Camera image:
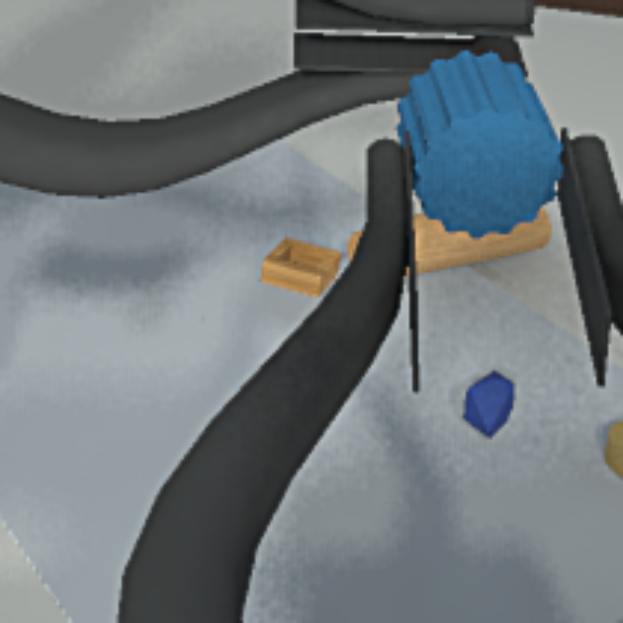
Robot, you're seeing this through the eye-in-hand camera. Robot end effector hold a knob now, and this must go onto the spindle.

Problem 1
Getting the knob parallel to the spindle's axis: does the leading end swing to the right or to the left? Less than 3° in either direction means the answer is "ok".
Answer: right

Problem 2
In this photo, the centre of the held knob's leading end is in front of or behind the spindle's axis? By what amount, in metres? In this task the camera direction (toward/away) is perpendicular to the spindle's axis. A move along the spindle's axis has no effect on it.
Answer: 0.0029 m in front

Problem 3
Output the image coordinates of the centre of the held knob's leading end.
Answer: (466, 114)

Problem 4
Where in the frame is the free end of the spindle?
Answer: (504, 79)

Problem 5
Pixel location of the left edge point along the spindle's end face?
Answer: (484, 84)

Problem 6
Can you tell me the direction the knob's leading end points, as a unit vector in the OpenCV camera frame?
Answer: [-0.16, -0.51, 0.84]

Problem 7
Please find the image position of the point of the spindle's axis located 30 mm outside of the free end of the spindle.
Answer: (534, 187)

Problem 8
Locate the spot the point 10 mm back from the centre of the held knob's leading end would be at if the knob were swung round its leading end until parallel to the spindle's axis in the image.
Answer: (474, 150)

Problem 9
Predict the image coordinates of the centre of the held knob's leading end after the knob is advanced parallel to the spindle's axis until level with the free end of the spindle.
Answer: (458, 74)
